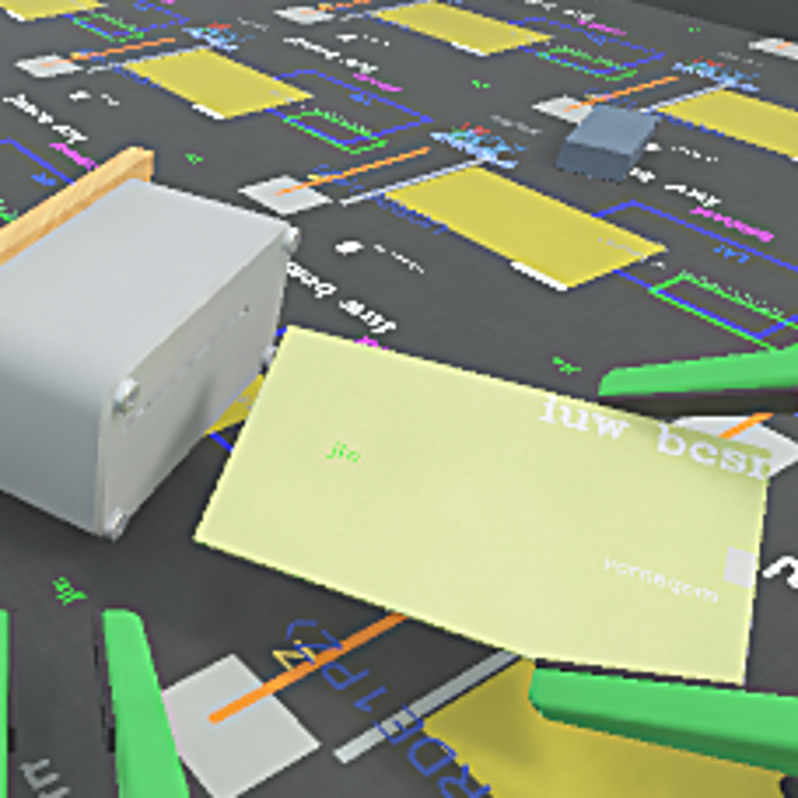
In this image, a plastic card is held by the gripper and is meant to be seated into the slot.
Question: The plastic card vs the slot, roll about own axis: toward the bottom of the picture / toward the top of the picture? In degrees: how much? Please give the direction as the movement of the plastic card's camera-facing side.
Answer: Down, 18°
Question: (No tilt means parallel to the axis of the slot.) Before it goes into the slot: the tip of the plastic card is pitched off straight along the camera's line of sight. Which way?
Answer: Toward the lens
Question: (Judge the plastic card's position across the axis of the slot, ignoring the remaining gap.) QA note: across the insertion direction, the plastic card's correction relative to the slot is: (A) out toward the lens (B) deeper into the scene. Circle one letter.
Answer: B
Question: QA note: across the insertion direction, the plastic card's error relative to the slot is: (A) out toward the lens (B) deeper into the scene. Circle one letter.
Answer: A
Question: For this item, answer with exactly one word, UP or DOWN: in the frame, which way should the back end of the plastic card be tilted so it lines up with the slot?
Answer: DOWN
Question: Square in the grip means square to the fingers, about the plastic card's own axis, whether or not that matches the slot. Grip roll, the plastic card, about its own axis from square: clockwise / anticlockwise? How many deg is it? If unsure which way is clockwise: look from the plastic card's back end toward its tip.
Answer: 0°
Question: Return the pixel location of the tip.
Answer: [243, 426]
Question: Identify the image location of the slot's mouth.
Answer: [190, 363]
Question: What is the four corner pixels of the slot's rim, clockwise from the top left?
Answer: [124, 425], [246, 304], [245, 311], [123, 432]
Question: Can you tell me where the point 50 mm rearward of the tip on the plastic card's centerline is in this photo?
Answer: [518, 509]
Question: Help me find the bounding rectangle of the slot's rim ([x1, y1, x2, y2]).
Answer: [123, 304, 246, 432]
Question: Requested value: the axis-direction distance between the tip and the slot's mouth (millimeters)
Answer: 18 mm
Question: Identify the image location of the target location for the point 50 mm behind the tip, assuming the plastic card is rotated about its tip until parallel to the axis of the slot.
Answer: [510, 531]
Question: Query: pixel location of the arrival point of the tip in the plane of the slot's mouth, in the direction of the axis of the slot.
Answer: [164, 395]
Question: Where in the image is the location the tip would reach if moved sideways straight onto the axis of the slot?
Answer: [268, 392]
